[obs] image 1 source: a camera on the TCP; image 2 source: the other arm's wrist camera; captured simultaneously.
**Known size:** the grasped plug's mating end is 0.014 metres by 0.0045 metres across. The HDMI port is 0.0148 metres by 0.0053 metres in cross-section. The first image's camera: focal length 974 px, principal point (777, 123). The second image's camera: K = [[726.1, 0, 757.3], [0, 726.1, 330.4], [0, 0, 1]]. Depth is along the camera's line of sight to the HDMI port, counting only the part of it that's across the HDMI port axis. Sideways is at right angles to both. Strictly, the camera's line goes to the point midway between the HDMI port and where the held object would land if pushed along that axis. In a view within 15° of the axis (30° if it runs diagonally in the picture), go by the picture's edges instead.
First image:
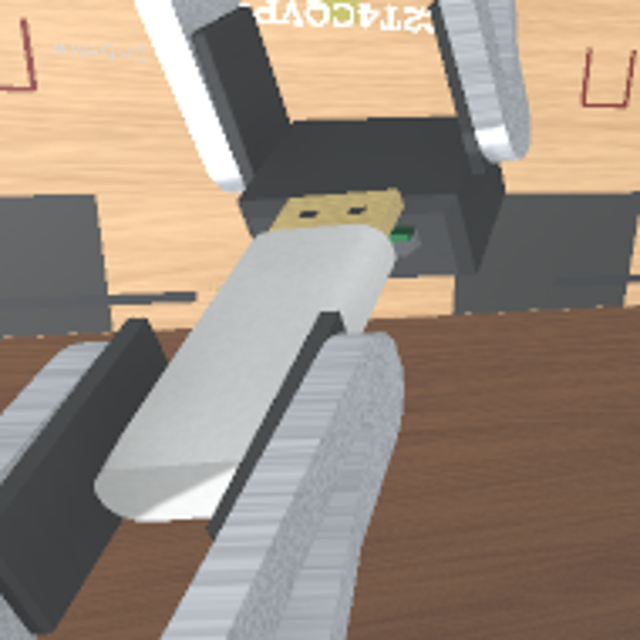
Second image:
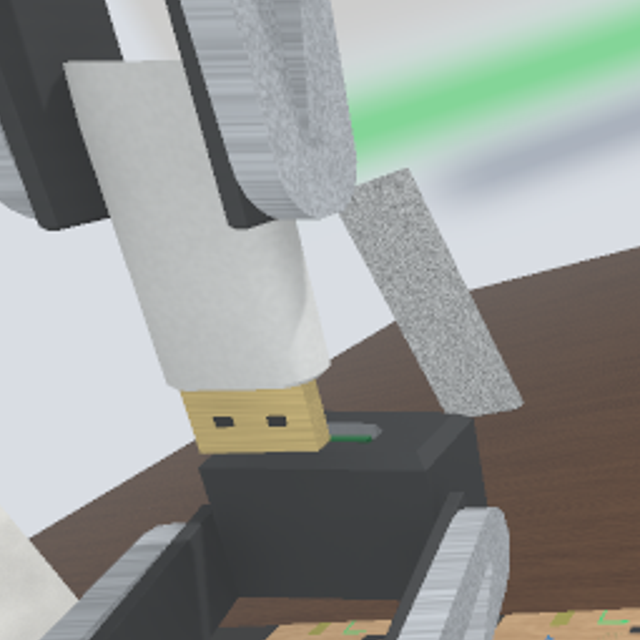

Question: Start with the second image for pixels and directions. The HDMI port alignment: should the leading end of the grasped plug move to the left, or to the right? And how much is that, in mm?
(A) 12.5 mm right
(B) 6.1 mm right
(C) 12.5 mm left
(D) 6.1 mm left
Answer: B
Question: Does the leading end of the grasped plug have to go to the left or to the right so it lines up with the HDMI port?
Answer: right
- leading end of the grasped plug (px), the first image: (350, 206)
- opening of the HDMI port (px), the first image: (366, 242)
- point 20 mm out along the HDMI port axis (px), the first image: (311, 350)
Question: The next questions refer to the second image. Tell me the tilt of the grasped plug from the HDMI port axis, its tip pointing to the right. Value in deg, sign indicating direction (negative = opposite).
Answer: +1
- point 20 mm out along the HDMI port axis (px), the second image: (293, 289)
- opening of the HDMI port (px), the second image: (327, 432)
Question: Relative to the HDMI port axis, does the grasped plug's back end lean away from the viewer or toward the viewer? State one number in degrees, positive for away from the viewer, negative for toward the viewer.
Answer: 0
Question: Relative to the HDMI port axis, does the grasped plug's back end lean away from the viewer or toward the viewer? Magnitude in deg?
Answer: 0°
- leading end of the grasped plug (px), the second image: (271, 444)
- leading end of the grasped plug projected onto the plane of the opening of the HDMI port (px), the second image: (277, 465)
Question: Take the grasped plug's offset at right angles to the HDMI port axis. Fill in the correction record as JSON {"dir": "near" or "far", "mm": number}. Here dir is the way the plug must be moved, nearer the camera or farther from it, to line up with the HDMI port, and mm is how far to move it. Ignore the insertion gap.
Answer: {"dir": "far", "mm": 6.2}
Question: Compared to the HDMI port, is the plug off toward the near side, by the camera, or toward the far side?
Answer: Toward the near side, 6.2 mm.
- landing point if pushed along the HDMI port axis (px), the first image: (357, 192)
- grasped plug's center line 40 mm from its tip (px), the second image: (171, 100)
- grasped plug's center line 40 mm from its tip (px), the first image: (207, 458)
